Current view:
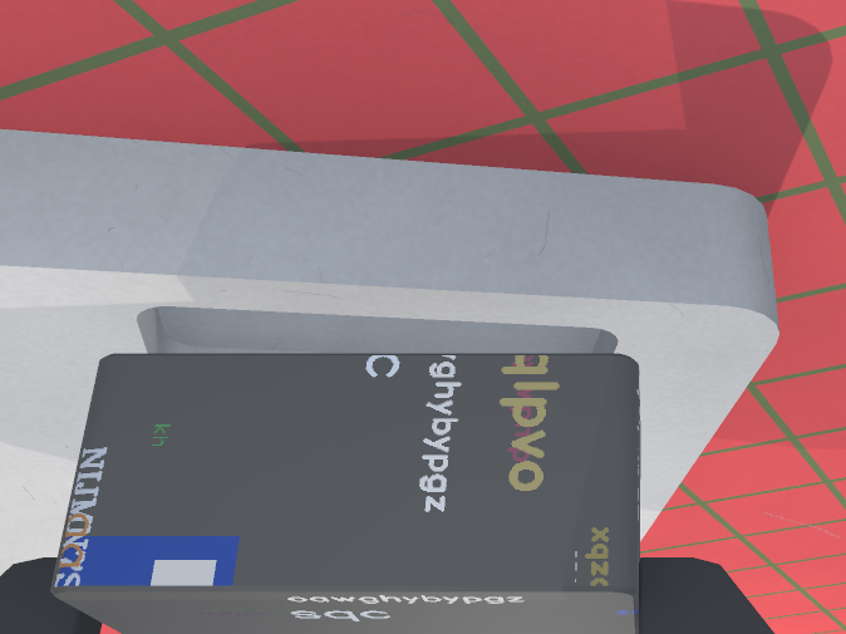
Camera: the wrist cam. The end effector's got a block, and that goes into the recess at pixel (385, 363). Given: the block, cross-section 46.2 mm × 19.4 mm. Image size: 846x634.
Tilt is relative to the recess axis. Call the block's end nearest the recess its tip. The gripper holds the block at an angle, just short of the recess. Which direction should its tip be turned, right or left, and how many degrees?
Left, 3 degrees
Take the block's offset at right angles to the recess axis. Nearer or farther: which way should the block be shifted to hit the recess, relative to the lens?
Farther
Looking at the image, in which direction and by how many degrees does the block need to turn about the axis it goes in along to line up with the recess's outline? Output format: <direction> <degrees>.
clockwise 12
